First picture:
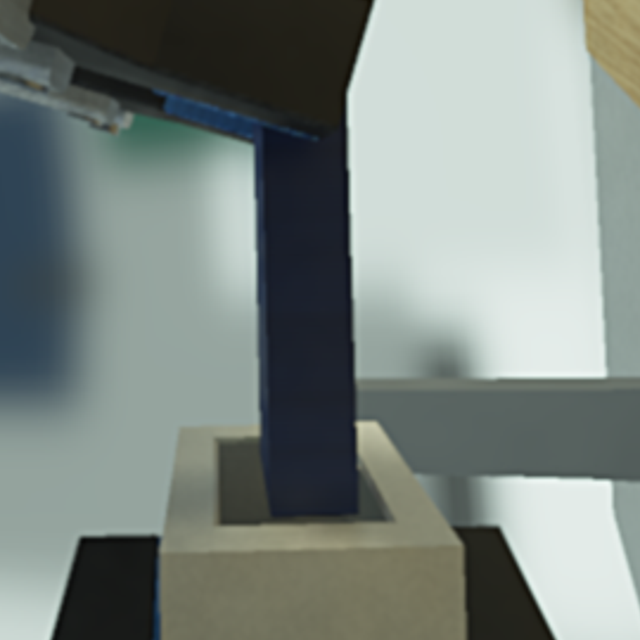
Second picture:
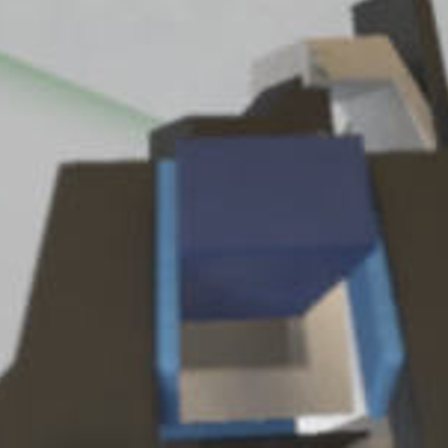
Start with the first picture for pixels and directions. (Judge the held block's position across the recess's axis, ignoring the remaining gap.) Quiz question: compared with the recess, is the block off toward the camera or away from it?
Toward it

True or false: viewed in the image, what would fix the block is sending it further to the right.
False

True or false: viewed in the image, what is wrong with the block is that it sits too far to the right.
True

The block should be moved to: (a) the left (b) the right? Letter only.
a
